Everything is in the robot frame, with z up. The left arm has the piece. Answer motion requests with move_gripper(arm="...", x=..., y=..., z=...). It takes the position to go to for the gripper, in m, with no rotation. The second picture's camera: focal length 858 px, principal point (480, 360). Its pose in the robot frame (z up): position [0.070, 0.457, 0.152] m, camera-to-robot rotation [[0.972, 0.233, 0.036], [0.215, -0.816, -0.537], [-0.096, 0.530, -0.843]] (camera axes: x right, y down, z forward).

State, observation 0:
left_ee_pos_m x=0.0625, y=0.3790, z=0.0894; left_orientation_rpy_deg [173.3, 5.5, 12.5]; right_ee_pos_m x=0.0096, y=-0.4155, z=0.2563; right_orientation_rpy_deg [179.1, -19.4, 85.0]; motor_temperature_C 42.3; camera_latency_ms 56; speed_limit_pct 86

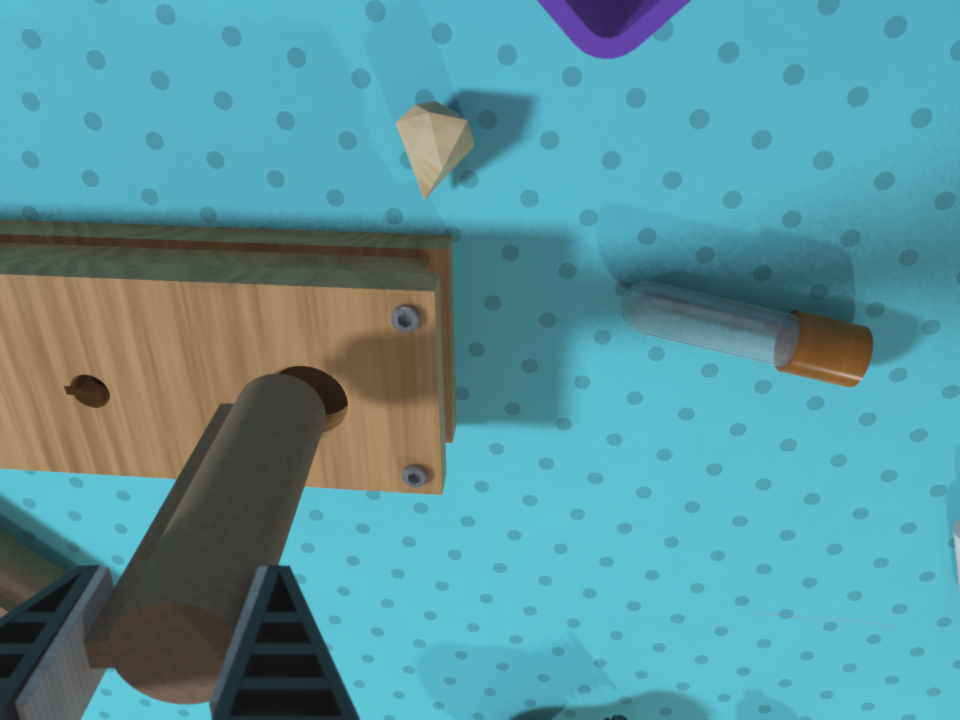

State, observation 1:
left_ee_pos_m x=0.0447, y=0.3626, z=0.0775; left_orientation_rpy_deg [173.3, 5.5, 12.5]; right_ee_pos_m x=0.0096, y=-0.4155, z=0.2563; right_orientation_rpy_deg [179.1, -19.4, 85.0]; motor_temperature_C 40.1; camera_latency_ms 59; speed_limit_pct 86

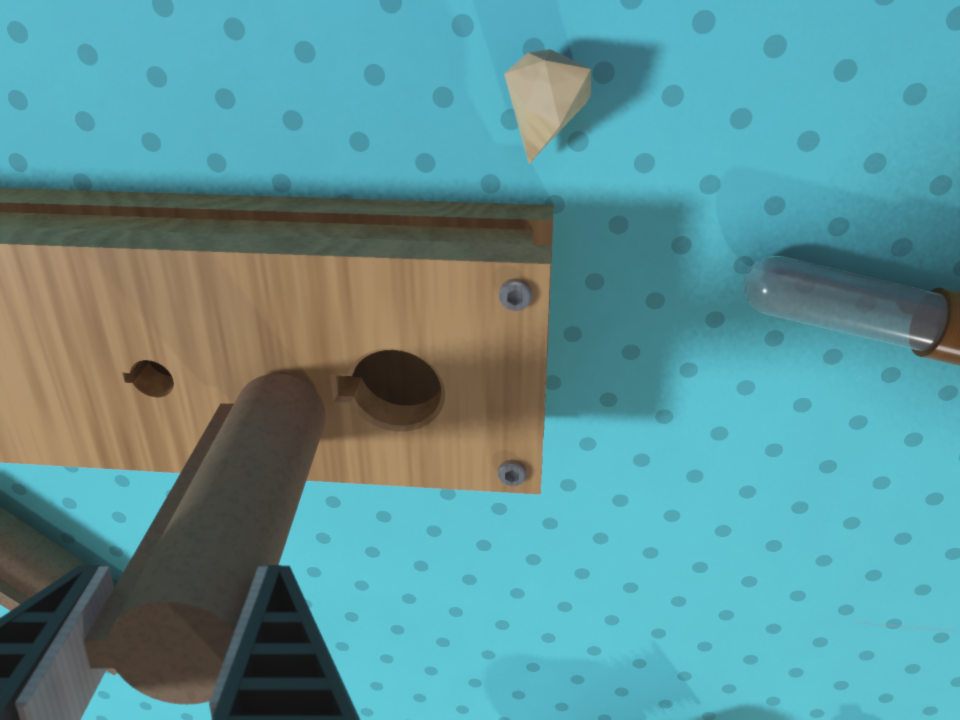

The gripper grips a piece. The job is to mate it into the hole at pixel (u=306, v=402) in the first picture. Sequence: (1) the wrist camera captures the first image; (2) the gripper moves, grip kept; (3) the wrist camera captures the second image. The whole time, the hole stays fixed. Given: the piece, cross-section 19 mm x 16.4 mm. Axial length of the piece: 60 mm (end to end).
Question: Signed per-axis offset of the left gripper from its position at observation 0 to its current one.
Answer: x=-0.0178, y=-0.0164, z=-0.0119
